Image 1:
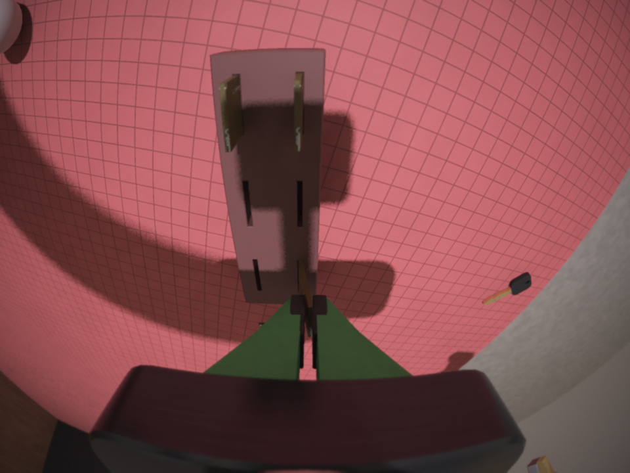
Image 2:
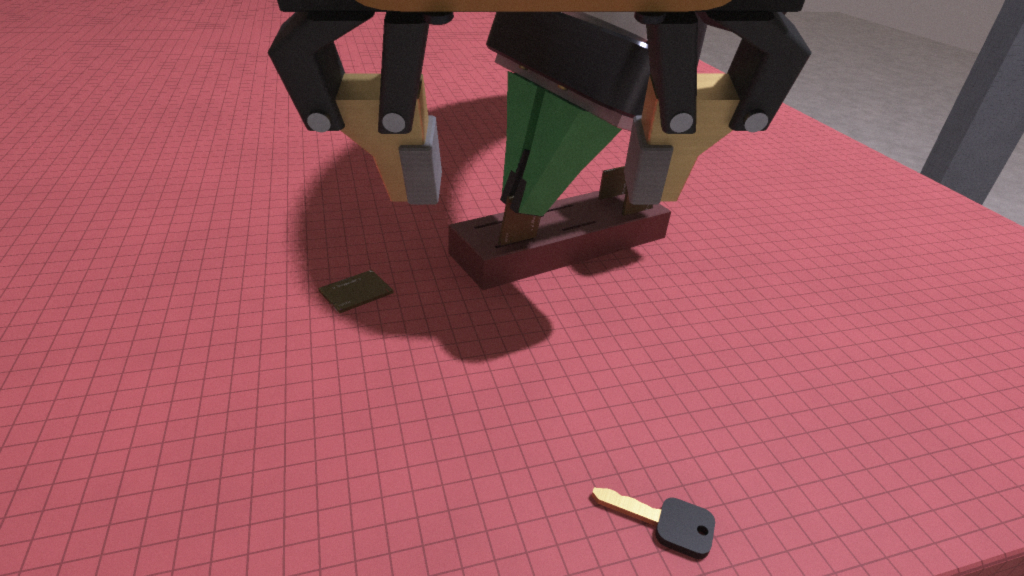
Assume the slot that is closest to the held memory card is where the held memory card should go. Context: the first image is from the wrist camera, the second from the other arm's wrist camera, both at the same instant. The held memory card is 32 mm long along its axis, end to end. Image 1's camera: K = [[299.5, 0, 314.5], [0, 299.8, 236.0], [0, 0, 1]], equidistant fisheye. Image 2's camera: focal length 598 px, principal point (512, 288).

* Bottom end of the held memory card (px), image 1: (300, 275)
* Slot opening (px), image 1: (300, 277)
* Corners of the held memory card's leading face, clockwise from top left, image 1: (298, 258), (302, 258), (302, 290), (298, 290)
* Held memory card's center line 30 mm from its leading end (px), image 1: (309, 319)
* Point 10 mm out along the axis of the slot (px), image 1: (299, 291)
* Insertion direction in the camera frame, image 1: [0.00, -0.62, 0.79]
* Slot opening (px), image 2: (514, 241)
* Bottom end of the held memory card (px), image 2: (517, 240)
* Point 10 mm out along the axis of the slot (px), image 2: (515, 226)
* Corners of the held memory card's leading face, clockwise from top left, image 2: (497, 243), (534, 235), (535, 237), (499, 246)
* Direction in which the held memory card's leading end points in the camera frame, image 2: [-0.17, 0.72, 0.68]
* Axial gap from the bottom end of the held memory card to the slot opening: 0.5 mm
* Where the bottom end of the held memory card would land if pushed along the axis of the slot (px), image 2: (517, 241)
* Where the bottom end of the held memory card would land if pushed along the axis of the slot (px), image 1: (300, 274)

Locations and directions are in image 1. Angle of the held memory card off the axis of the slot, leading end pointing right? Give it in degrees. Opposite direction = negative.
-10

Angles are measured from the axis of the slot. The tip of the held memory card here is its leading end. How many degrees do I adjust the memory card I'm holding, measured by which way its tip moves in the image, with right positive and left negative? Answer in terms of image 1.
10°

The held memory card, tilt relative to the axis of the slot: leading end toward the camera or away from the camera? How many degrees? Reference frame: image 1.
Away, 1°
